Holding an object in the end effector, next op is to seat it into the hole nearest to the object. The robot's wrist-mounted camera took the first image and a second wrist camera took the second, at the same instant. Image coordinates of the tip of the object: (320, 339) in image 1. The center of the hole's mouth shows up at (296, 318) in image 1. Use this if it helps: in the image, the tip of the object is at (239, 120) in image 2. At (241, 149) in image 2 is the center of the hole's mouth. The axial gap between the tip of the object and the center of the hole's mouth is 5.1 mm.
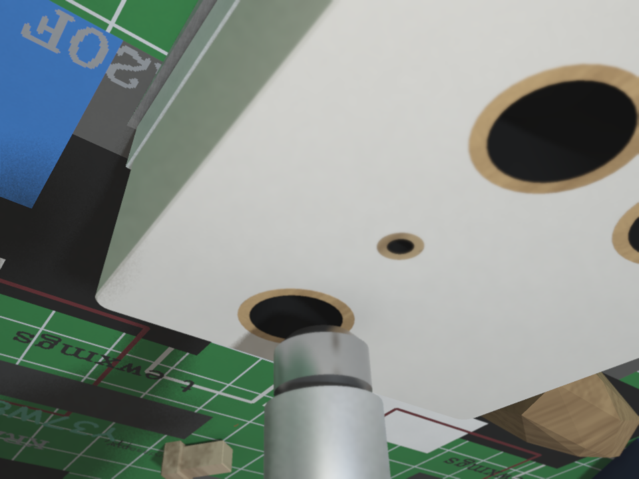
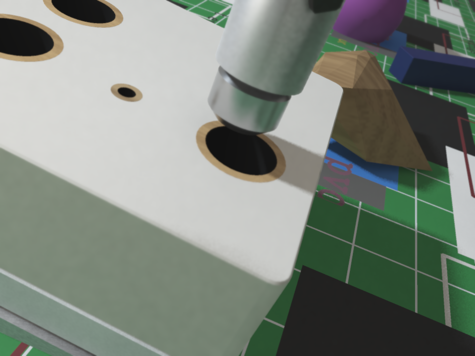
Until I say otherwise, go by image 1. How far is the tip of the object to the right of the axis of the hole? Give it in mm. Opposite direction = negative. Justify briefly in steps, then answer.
Leading end at (320, 339), hole at (296, 318)
Gap along the axis ≈ 5.1 mm
Pushed straight in, it lands at (321, 317)
Its miss has a component of 25.4 px to the right
Scale that way ≈ 4.84 px/mm
Offset = 25.4 / 4.84 = 5.2 mm
Final answer: 5.2

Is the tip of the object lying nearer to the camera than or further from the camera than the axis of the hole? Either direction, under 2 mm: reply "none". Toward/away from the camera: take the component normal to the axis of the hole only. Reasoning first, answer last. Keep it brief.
Image 1: leading end at (320, 339), hole at (296, 318)
Image 2: leading end at (239, 120), hole at (241, 149)
Let g be the gap along the axis, d the offset away from image 1's camera, and s the offset to the right in image 1
s ≈ 5.2 mm
In image 1 it looks 3.9 mm out along the axis: 0.88 g + 0.47 d - 0.01 s = 3.9
In image 2 it looks -3.6 mm across the axis (right is positive): 0.87 d - 0.49 s = -3.6
Solving: g = 5.1 mm, d = -1.2 mm
Final answer: none

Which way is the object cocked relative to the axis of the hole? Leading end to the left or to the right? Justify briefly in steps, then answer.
Leading end at (320, 339)
20 mm back along its center line: (325, 439)
If it were straight, that would be at (317, 438)
The difference has a component of 8.2 px to the right
At about 5.47 px/mm, that's 8.2 / 5.47 = 1.5 mm
Its rear end leans asin(1.5 / 20) = 4° that way, so its leading end points to the left
Final answer: Left

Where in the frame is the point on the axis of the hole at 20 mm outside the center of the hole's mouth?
(290, 412)

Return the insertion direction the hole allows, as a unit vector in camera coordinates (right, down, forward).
[0.03, -0.81, 0.58]

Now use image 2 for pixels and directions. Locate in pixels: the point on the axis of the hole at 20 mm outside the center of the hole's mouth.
(272, 82)

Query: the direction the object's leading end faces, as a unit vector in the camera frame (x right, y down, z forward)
[-0.34, 0.78, 0.53]

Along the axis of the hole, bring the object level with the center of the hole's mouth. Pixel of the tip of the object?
(232, 136)

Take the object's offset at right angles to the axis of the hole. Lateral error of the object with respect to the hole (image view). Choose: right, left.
Left

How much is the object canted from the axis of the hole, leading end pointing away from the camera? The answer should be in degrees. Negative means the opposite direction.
-4

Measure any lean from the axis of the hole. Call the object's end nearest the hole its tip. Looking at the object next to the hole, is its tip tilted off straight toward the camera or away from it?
Its tip is tilted off toward the camera.
